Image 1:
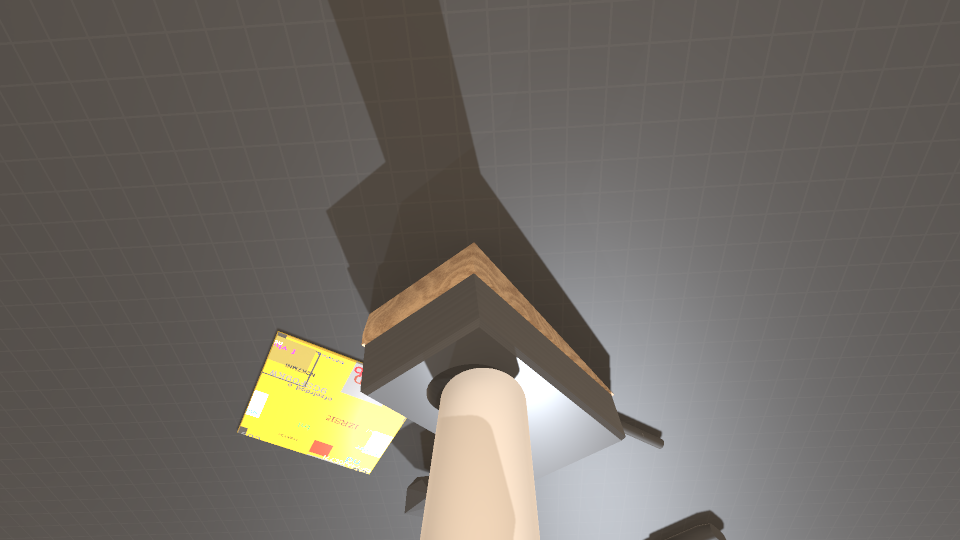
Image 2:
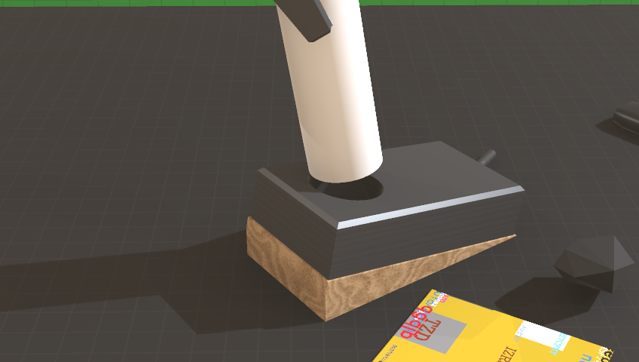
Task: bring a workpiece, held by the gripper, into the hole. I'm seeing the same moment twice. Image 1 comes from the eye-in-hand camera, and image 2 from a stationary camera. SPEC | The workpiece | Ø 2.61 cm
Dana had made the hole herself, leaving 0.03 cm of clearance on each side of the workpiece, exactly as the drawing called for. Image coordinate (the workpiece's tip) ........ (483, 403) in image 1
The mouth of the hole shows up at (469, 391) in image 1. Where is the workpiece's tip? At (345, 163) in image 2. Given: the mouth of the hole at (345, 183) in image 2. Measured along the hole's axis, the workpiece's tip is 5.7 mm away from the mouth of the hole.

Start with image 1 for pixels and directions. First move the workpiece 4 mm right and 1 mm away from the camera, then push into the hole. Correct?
No. That move goes the wrong way. Tilt the workpiece's back end 5 degrees right and 18 degrees away from the camera, pivoting on its tip. Shift the workpiece 4 mm left and 1 mm away from the camera. Then push it straight in.
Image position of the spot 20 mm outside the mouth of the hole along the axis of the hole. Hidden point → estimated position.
(474, 450)
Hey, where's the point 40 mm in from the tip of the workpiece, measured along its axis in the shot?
(480, 515)
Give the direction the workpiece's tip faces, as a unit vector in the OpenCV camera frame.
[0.01, -0.39, 0.92]
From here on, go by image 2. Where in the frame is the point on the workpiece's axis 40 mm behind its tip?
(327, 57)
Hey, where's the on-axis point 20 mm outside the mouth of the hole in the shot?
(355, 130)
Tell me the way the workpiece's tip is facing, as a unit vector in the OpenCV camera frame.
[0.16, 0.86, 0.49]
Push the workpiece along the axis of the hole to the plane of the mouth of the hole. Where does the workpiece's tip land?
(343, 178)
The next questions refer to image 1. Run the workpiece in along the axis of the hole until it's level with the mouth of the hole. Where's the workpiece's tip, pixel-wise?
(481, 388)
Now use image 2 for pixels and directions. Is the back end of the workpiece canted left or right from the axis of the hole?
Left
